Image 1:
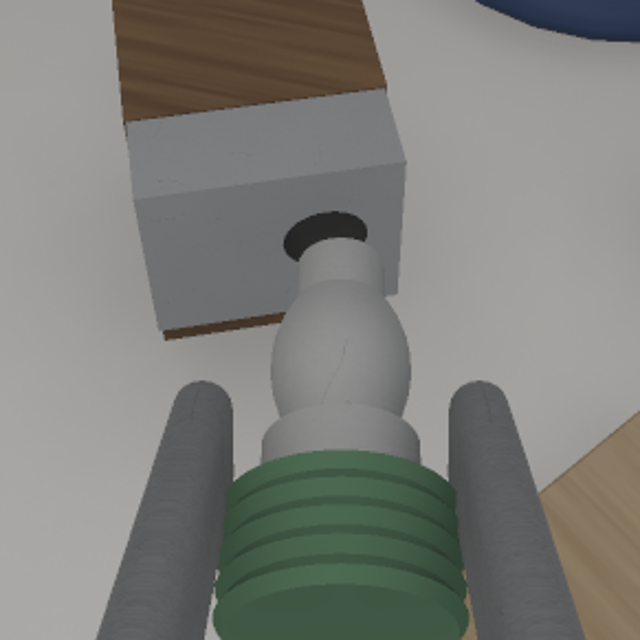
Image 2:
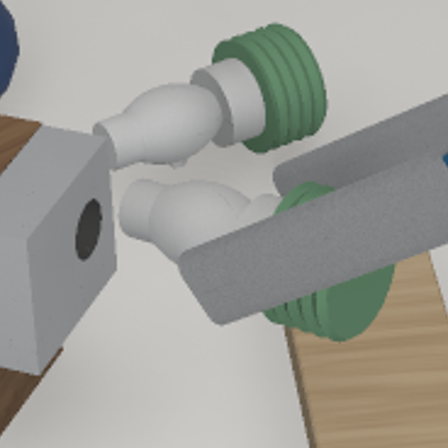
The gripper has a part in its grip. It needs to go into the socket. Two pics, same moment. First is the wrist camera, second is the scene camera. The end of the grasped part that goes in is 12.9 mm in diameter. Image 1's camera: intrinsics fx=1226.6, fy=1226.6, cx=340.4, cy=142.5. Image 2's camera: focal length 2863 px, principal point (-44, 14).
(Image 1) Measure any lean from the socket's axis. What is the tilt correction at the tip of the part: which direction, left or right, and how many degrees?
Left, 10°
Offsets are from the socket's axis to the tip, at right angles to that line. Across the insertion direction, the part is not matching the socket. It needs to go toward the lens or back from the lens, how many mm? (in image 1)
Back from the lens, 8 mm.
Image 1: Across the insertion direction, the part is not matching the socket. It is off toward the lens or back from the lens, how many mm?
Toward the lens, 8 mm.
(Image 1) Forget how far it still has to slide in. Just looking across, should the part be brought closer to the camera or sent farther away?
farther away
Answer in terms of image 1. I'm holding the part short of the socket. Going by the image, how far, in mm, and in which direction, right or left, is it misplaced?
1 mm, right
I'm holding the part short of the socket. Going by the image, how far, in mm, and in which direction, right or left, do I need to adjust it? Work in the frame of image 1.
1 mm, left
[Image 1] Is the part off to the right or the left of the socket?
It's off to the right.
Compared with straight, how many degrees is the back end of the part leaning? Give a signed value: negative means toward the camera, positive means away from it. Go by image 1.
-4°
